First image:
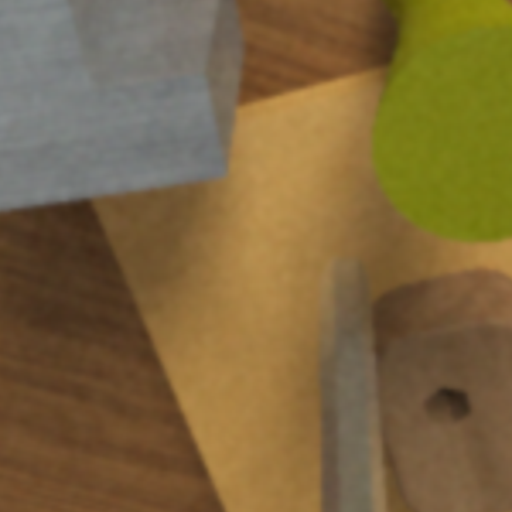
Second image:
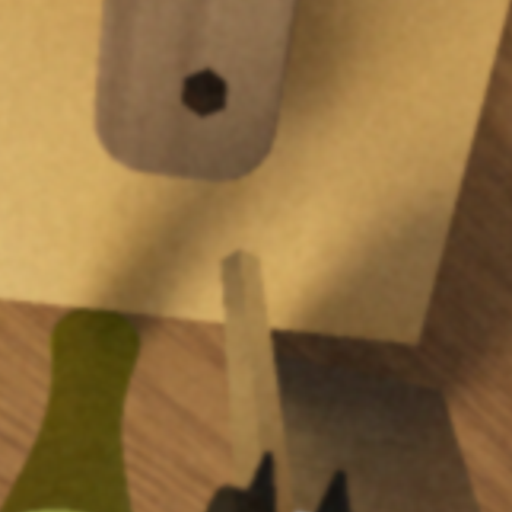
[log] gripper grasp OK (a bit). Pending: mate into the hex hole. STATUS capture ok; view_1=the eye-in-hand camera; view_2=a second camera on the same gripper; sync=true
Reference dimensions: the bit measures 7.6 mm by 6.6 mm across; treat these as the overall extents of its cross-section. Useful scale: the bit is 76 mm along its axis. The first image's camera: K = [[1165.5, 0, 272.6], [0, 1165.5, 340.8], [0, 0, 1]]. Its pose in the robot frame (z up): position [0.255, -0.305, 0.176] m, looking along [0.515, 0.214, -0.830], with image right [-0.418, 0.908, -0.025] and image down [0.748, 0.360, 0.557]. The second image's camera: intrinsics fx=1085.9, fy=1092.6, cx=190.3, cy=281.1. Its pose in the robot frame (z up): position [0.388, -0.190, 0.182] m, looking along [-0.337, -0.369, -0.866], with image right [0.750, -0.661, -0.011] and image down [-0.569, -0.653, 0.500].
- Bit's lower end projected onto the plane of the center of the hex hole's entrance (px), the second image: [240, 266]
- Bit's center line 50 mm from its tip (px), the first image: [353, 505]
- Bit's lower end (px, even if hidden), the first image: [343, 274]
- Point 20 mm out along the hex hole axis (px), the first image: [461, 487]
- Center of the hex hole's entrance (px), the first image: [447, 406]
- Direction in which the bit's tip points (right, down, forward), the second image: [-0.01, -0.47, 0.88]
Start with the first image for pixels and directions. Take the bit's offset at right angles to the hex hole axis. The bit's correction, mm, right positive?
13.9 mm
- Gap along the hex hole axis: 0.5 mm
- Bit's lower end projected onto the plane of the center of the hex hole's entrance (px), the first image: [343, 272]
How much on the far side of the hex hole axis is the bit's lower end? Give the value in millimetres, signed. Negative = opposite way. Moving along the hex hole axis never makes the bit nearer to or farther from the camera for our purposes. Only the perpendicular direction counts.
-27.7
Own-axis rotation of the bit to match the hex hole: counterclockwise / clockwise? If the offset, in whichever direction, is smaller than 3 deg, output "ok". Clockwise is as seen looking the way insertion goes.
Clockwise
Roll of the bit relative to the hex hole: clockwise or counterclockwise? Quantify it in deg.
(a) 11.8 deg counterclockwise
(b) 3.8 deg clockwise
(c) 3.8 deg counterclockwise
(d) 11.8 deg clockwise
a
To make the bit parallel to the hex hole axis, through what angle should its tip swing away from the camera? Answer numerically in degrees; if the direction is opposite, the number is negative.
2.2
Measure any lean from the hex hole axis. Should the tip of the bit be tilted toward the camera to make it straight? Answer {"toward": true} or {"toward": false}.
{"toward": false}
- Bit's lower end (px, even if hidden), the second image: [240, 267]
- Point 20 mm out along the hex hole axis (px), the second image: [205, 144]
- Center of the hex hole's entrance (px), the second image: [205, 93]
